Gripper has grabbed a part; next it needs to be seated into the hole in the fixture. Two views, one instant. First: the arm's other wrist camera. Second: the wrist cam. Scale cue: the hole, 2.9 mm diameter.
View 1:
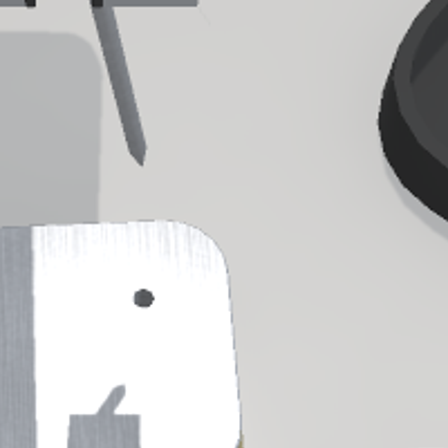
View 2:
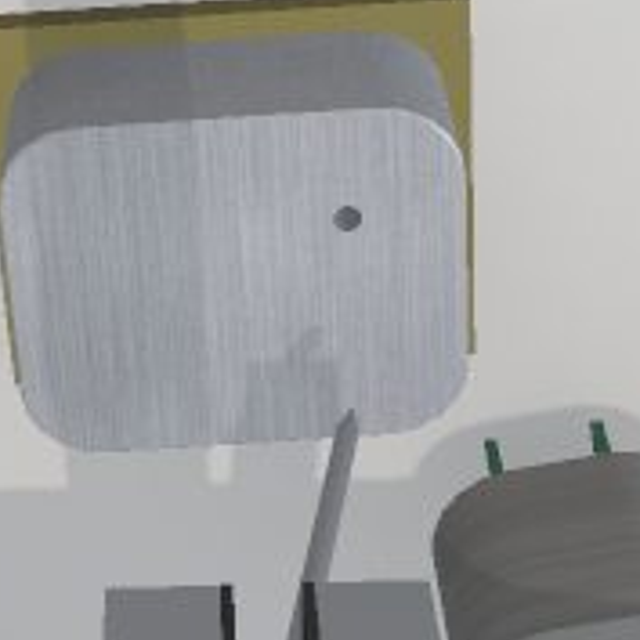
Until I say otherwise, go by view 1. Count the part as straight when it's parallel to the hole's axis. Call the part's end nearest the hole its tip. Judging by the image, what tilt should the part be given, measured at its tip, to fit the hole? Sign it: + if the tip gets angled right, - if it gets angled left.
-12.6°
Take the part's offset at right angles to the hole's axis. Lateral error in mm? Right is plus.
-1.9 mm
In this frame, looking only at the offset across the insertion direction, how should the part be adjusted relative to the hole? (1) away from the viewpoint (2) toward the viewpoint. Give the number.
1
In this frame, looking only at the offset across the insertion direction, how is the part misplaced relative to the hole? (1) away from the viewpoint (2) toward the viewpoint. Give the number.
2
